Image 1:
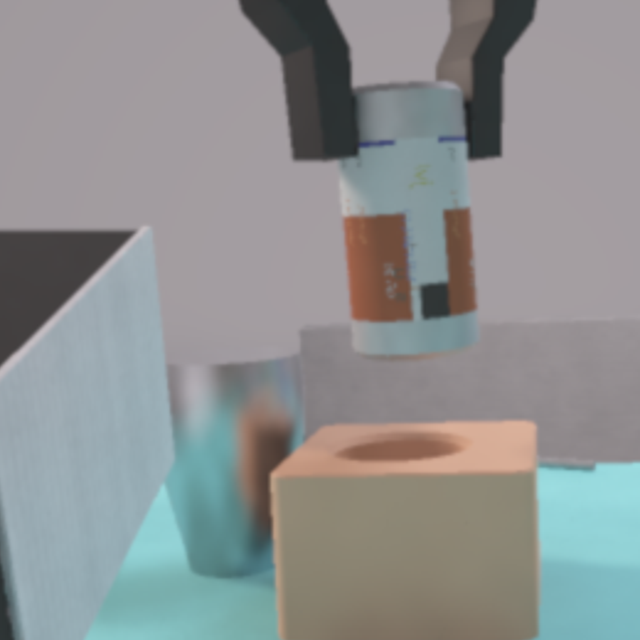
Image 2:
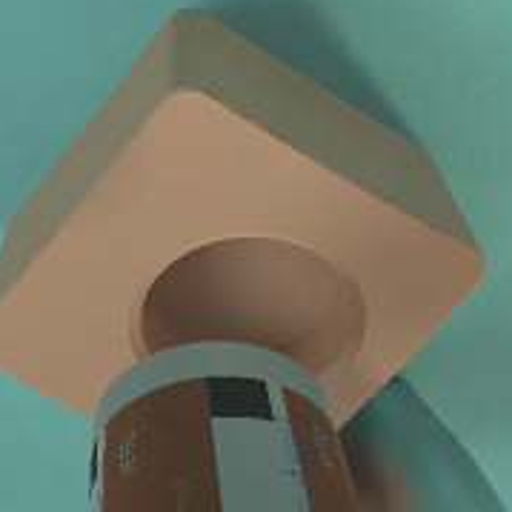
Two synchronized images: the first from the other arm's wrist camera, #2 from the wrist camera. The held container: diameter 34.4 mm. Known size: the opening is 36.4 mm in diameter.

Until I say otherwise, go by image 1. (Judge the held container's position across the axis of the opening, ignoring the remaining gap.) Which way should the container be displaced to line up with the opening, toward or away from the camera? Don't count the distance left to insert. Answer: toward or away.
toward
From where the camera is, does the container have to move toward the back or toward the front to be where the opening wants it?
front
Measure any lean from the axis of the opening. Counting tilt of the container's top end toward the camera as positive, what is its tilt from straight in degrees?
2°
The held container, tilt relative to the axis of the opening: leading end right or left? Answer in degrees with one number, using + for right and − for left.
2
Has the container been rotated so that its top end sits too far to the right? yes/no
no
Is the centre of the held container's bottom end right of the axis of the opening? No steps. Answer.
yes
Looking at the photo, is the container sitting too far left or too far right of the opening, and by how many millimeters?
Too far right, 5.9 mm
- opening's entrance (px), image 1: [399, 445]
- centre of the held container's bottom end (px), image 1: [417, 351]
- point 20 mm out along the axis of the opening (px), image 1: [396, 373]
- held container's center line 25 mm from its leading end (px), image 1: [410, 260]
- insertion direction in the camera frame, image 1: [0.04, 1.00, 0.09]
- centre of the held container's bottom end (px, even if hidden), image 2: [211, 421]
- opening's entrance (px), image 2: [248, 329]
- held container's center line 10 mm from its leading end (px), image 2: [216, 463]
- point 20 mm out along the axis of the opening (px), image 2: [254, 399]
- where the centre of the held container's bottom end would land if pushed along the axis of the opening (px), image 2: [208, 329]
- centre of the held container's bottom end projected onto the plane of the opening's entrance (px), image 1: [420, 442]
